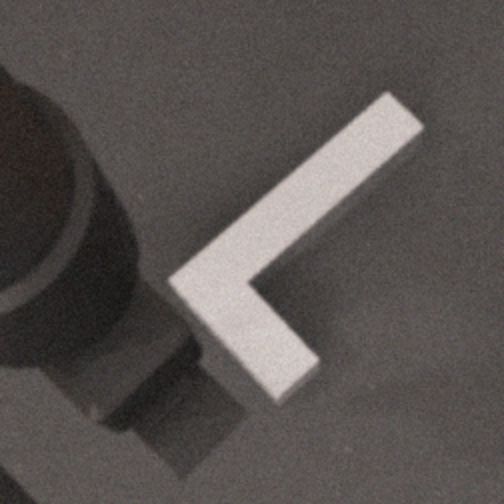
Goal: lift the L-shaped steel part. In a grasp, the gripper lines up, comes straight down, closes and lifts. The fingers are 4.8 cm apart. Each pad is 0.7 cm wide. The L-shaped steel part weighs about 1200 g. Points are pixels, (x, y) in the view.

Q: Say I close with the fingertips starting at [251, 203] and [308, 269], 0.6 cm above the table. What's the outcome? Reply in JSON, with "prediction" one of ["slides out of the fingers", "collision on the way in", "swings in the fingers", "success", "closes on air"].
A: {"prediction": "success"}
